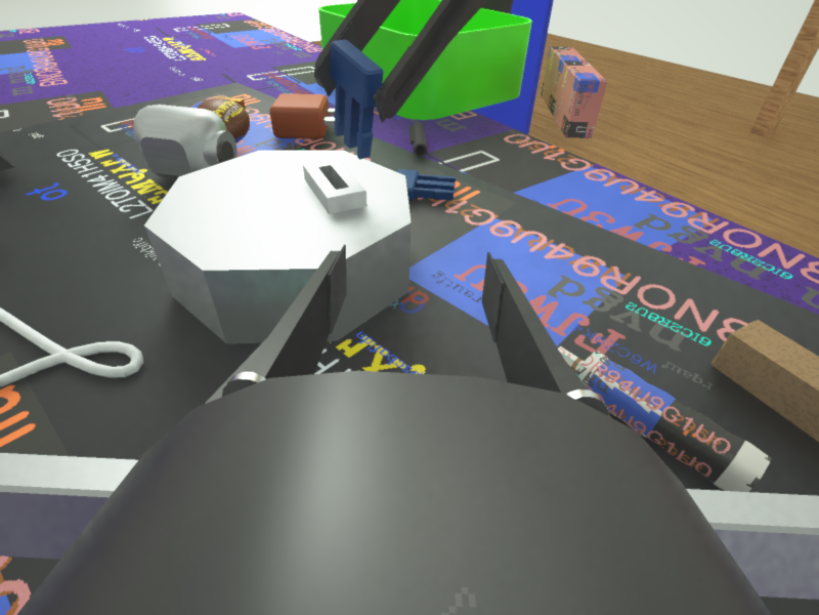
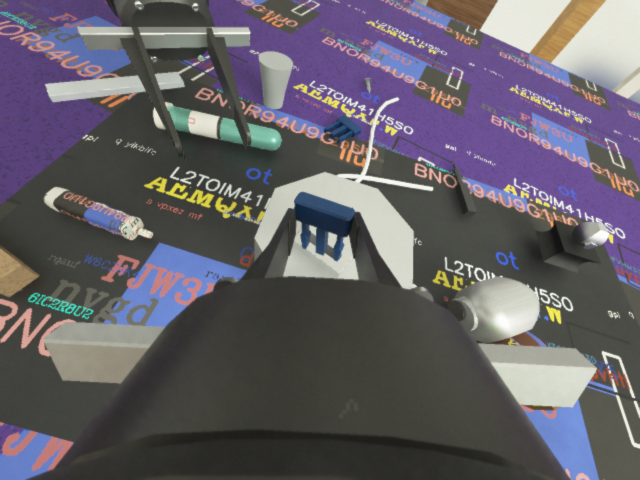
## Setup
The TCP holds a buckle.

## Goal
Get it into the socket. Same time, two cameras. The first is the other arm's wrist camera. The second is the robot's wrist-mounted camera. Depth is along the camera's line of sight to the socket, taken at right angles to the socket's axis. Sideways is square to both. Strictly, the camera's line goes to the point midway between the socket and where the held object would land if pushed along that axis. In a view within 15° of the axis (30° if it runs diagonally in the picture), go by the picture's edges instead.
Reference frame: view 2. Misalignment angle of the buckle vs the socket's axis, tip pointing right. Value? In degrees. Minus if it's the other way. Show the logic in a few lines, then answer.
Tip at (321, 251)
30 mm back along its center line: (323, 218)
If it were straight, that would be at (334, 223)
The difference has a component of 12.1 px left
At about 1.98 px/mm, that's 12.1 / 1.98 = 6.1 mm
Its top leans asin(6.1 / 30) = 12° that way, so its tip points right
Answer: 12

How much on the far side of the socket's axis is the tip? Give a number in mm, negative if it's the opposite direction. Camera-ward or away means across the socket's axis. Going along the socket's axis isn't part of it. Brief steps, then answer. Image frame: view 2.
View 2: tip at (321, 251), socket at (323, 246)
View 1: tip at (351, 145), socket at (333, 176)
Let g be the gap along the axis, d the offset away from view 2's camera, and s the offset to the right in view 2
s ≈ 0.0 mm
In view 2 it looks -3.0 mm out along the axis: 0.53 g + 0.84 d = -3.0
In view 1 it looks 13.6 mm out along the axis: 0.91 g - 0.2 d + 0.36 s = 13.6
Solving: g = 12.4 mm, d = -11.4 mm
Answer: -11.4

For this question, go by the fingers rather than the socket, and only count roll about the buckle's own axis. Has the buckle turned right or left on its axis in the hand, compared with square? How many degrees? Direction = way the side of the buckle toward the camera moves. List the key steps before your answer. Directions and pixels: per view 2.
Across its tip, its midline runs from (304, 244) to (339, 258)
Square in the fingers, that would run from (302, 250) to (340, 252)
So it's rolled about 21° left
Answer: left, 21°

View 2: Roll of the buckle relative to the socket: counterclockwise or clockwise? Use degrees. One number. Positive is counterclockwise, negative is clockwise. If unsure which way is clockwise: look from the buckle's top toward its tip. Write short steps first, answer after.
Across its tip, its midline runs from (304, 244) to (339, 258)
Matched to the socket, that would run from (305, 242) to (337, 260)
So it's rolled about 10° counterclockwise
Answer: 10
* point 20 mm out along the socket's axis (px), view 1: (329, 133)
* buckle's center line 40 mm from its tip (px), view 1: (356, 55)
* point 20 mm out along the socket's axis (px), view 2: (331, 230)
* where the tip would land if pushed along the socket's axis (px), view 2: (317, 260)
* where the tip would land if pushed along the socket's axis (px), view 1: (353, 170)

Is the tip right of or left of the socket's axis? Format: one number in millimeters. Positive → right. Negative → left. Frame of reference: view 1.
9.8

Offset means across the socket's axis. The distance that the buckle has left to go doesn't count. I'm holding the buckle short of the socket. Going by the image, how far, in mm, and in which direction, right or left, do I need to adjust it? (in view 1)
9.8 mm, left

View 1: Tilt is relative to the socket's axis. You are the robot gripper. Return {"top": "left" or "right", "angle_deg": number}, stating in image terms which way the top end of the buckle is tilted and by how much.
{"top": "right", "angle_deg": 5}

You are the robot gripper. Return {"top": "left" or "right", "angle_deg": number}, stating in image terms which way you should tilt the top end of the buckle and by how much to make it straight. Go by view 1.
{"top": "left", "angle_deg": 5}
